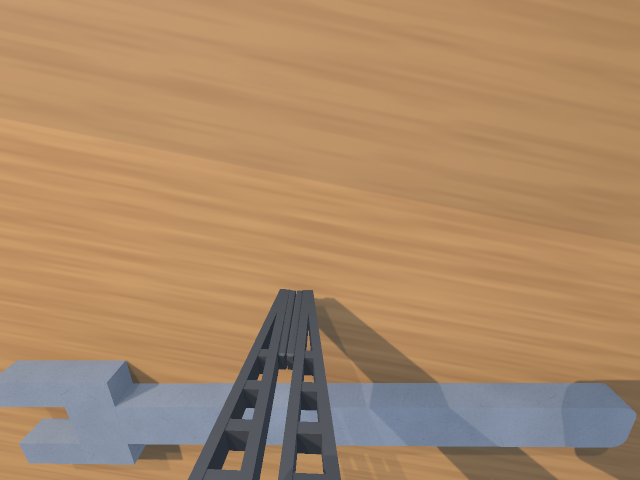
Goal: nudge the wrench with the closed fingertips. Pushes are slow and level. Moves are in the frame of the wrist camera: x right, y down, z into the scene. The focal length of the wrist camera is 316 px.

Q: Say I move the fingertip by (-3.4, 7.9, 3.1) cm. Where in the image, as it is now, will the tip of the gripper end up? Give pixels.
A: (226, 463)

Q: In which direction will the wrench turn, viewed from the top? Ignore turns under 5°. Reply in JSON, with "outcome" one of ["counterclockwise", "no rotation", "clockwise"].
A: {"outcome": "counterclockwise"}

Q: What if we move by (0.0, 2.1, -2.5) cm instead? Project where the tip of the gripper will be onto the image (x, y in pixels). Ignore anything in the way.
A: (289, 392)

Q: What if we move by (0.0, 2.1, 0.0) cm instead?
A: (296, 356)

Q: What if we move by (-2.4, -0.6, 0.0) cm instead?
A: (226, 279)
